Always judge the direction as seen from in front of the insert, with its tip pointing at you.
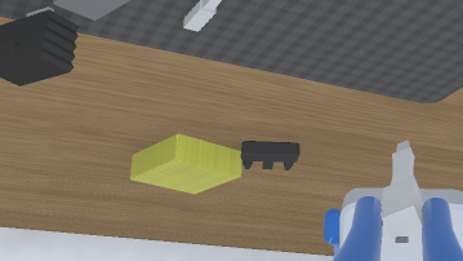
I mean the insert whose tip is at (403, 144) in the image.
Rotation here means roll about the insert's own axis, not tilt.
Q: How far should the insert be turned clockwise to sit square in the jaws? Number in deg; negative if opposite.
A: -23

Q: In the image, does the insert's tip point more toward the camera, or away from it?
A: away
